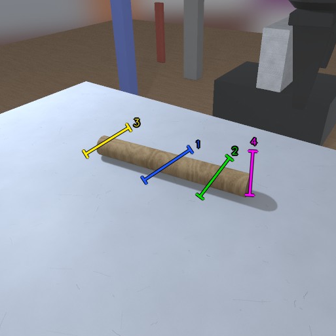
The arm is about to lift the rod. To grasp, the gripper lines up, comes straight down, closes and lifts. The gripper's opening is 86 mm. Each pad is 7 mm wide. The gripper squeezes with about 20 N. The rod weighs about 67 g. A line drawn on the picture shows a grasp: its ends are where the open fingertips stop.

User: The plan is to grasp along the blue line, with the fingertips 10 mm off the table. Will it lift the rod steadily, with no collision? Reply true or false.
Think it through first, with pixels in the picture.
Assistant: Open fingertips: (144, 180) and (190, 149)
Way in: clear.
The fingers overlap it by 16 mm from their tips.
Width at the pads: 28 mm
Once gripped, the pads press on it about 15° from head-on.
Weight: about 67 g
Center of mass: (167, 163), 2 mm horizontally from the middle of where it's gripped
The pads can hold that.
Answer: true
